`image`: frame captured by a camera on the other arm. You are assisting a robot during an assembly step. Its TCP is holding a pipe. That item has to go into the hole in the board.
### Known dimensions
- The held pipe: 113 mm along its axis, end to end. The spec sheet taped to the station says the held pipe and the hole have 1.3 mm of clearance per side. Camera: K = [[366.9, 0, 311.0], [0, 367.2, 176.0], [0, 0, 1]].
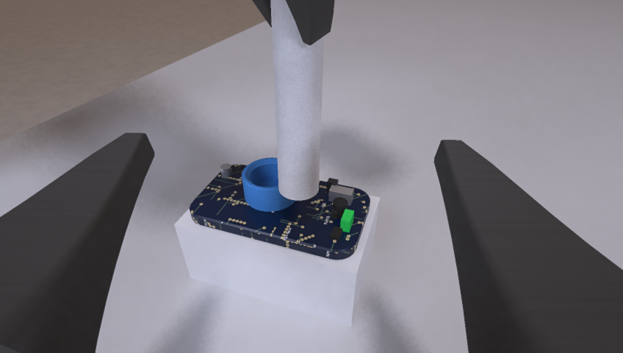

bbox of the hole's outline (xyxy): [249, 160, 290, 184]

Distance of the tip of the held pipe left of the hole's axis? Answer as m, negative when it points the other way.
-0.0126

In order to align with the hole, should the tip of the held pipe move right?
no

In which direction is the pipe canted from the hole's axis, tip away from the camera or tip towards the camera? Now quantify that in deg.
towards, 1°
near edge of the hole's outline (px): (269,184)
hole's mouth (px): (269,172)

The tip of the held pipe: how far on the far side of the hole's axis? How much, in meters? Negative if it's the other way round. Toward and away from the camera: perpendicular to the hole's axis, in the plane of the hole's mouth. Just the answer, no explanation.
-0.0223

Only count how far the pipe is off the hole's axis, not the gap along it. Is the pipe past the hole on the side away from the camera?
No
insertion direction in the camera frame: [0.00, 0.81, 0.59]
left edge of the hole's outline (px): (249,173)
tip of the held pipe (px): (298,187)
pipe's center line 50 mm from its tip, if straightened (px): (295,72)
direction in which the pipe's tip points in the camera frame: [-0.02, 0.82, 0.57]
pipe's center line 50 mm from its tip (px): (298,71)
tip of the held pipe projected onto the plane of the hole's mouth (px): (299,200)
